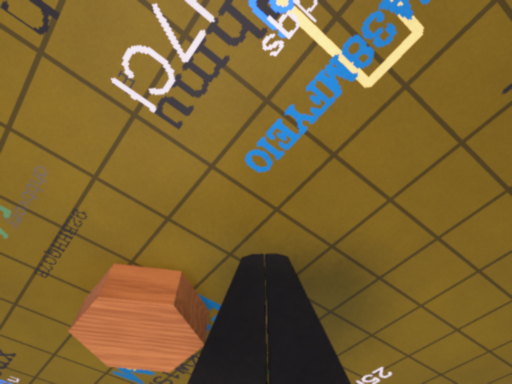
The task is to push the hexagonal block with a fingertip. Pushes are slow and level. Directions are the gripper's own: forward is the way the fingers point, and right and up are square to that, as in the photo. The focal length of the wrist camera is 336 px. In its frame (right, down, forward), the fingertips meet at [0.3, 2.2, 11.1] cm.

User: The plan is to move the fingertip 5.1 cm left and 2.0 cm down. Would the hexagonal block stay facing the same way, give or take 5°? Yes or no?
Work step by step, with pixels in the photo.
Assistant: The push goes from [264, 258] to [127, 301].
In the photo, it goes mostly left.
The center of mass is at [143, 320].
The push's line passes above the center of mass.
Pushing left, above the center of mass, turns it counterclockwise.
Answer: No
